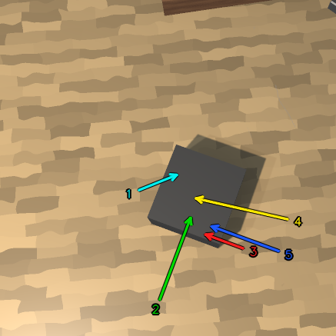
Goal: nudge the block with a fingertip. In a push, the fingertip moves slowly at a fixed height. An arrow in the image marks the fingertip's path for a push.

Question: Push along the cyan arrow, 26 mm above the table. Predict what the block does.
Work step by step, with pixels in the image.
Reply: The push goes from (138, 190) to (176, 174).
In the image, it goes mostly right.
The center of mass is at (197, 197).
The push's line passes above the center of mass.
Pushing right, above the center of mass, turns it clockwise.
Answer: It slides, and turns clockwise by about 20° (seen from above).
